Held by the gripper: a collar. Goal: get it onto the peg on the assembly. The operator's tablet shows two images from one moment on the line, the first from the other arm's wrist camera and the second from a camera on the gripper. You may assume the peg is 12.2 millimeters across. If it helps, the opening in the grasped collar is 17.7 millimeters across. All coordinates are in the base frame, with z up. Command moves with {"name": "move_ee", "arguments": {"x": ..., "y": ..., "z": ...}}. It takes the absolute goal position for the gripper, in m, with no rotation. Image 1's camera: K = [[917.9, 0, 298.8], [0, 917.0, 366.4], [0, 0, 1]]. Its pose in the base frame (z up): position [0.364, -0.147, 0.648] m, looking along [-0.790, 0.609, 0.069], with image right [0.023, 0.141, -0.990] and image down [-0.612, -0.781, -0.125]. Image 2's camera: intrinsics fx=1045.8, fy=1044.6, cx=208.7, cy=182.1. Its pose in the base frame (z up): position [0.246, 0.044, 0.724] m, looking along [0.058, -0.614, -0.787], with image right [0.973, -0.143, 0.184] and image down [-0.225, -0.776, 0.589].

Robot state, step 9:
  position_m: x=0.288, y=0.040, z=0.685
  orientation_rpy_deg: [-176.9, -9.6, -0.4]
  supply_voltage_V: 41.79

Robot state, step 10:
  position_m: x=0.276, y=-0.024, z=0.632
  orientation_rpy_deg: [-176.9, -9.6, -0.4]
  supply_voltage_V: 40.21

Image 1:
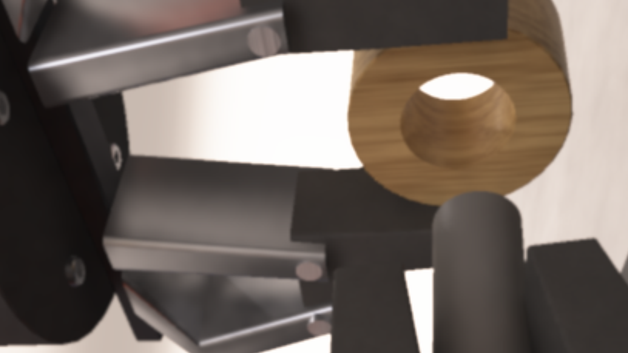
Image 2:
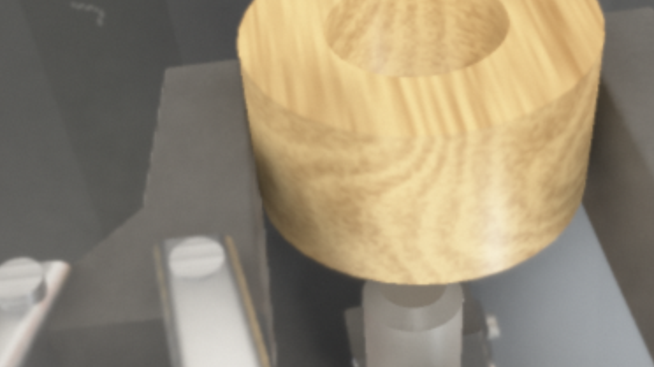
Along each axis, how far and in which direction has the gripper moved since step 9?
x=-0.012, y=-0.064, z=-0.053

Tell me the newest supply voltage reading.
40.21 V

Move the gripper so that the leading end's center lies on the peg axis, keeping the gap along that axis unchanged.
{"name": "move_ee", "arguments": {"x": 0.276, "y": -0.024, "z": 0.629}}
